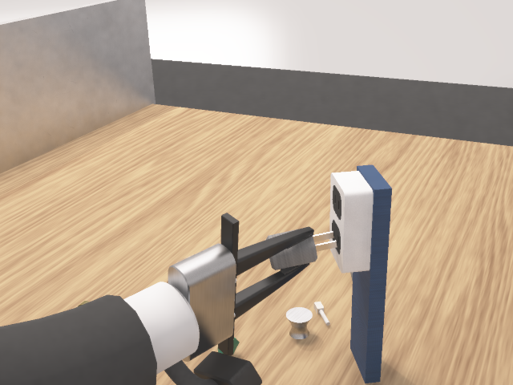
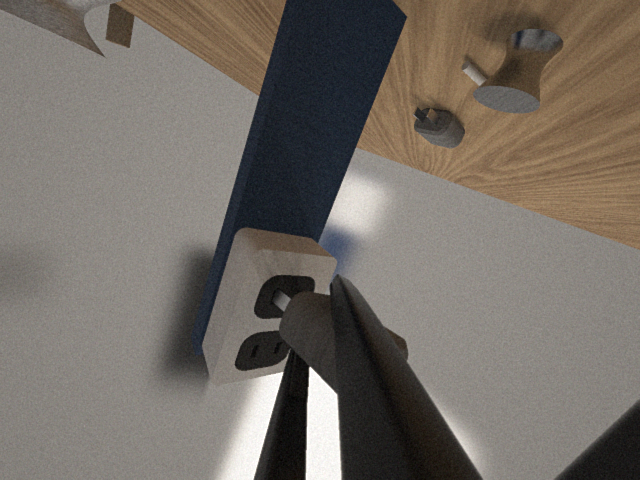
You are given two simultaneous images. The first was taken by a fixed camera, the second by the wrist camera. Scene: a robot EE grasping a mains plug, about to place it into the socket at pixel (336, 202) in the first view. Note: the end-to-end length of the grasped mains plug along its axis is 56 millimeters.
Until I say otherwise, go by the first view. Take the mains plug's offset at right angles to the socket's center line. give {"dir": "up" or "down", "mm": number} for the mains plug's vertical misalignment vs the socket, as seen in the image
{"dir": "down", "mm": 29.6}

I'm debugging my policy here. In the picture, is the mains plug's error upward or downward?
Downward

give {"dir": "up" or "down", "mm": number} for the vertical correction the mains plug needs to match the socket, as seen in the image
{"dir": "up", "mm": 29.6}

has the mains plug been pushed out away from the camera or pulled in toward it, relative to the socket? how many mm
pushed out away from the camera, 14.3 mm

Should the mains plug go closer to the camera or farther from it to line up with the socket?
Closer

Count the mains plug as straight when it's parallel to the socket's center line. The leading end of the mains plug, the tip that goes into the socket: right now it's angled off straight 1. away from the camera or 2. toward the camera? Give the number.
2

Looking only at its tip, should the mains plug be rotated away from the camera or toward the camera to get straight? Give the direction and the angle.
Away from the camera, 8°

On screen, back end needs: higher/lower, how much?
Higher, 7°

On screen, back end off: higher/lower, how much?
Lower, 7°
